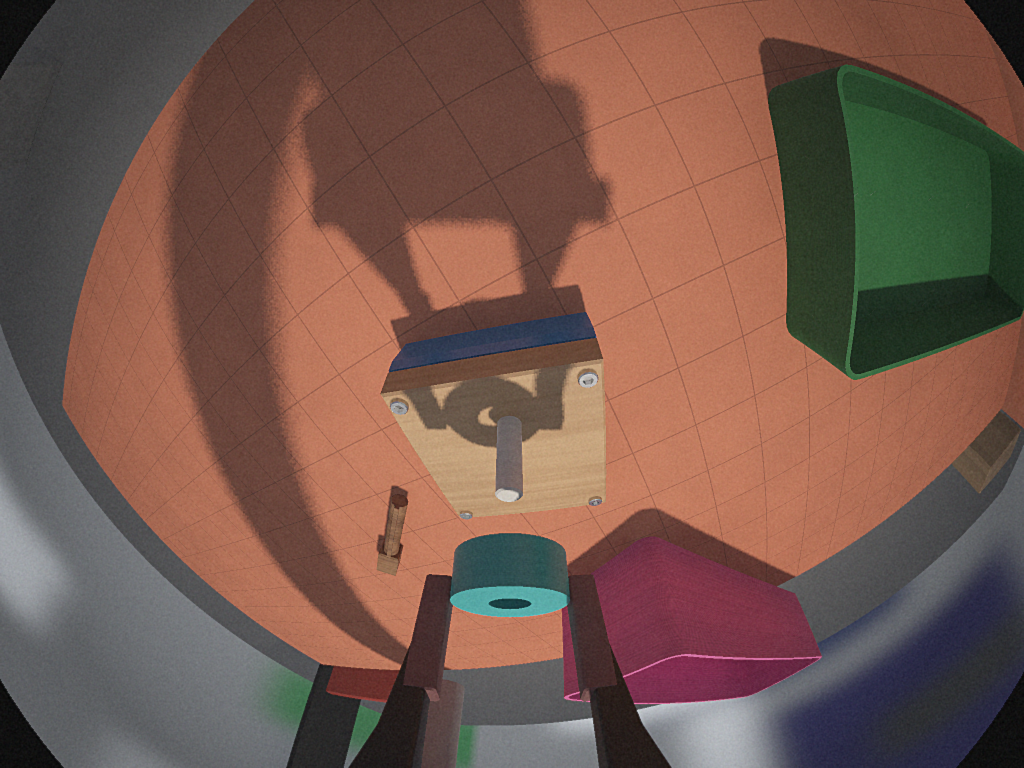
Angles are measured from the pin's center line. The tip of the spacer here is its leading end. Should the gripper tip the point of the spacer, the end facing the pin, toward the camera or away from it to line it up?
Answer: Toward the camera

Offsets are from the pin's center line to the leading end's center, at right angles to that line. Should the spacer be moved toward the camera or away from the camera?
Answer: toward the camera

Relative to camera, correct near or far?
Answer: Near

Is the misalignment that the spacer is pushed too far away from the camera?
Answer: Yes
